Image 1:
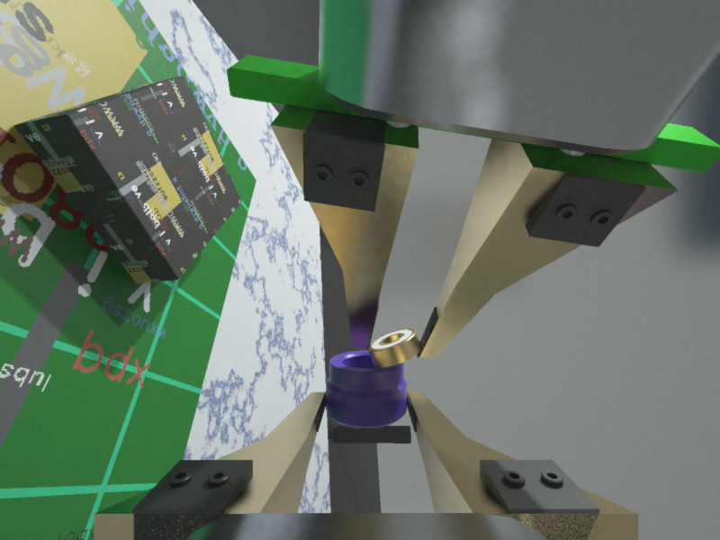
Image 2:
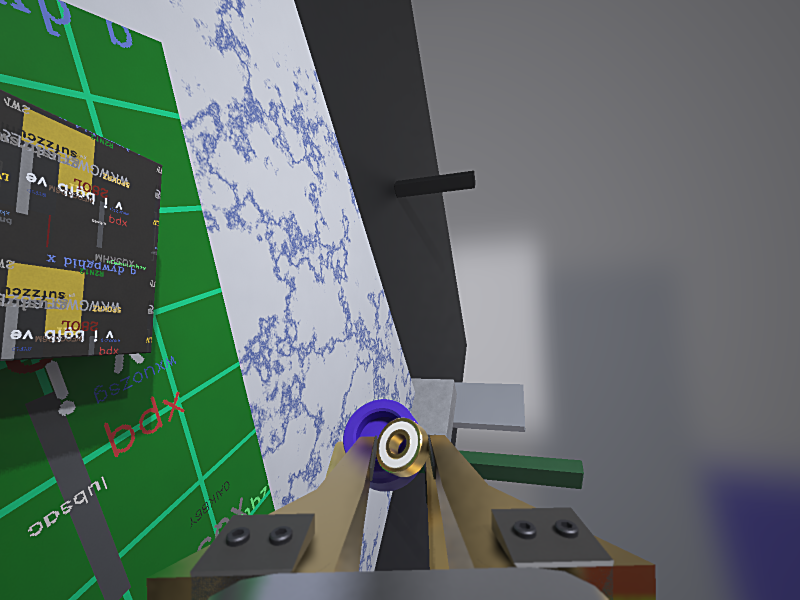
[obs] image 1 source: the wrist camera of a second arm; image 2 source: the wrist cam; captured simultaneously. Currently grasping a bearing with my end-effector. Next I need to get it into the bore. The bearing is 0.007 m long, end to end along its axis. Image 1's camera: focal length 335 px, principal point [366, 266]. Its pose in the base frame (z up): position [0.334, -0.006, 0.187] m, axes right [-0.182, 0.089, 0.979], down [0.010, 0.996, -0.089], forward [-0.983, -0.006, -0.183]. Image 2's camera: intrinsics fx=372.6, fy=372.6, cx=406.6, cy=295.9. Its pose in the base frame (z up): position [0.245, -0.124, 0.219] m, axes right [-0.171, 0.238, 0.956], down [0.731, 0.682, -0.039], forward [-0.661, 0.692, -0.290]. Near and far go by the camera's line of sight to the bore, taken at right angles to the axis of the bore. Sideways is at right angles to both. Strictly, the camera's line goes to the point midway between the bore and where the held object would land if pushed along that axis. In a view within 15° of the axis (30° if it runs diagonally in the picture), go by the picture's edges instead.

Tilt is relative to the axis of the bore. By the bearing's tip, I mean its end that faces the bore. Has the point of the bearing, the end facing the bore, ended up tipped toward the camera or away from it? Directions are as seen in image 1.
Away from it

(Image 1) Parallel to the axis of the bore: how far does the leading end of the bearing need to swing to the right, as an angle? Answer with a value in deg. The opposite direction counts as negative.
-21

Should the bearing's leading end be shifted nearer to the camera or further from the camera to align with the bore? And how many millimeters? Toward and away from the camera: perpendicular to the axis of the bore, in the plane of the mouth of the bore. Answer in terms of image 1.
further, 9.9 mm

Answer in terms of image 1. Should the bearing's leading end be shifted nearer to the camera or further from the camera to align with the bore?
further

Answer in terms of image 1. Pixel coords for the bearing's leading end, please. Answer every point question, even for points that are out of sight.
[397, 354]

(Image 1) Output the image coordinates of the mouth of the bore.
[366, 359]

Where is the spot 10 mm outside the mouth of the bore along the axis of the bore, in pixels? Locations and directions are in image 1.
[366, 338]

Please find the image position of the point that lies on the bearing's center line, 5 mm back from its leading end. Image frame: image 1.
[393, 344]

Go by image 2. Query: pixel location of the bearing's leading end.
[406, 449]

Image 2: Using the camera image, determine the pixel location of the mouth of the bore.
[379, 432]

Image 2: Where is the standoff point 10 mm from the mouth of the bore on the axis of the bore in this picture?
[374, 423]

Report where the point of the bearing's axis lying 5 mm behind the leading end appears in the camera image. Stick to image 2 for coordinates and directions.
[400, 445]

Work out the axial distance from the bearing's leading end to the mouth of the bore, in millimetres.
5.5 mm

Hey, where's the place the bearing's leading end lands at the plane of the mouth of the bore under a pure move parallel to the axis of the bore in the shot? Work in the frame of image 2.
[408, 453]

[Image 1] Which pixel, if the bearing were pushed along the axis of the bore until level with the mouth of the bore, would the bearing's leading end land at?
[397, 366]
